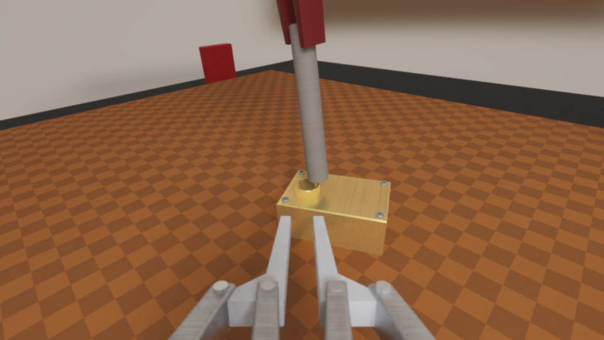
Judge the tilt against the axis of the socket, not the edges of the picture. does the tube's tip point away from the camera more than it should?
no
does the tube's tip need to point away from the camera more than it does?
yes
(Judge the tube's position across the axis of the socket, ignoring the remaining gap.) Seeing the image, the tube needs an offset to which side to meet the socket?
The left
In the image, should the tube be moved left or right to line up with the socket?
Left
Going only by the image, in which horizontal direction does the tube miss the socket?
Rightward
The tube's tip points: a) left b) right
b
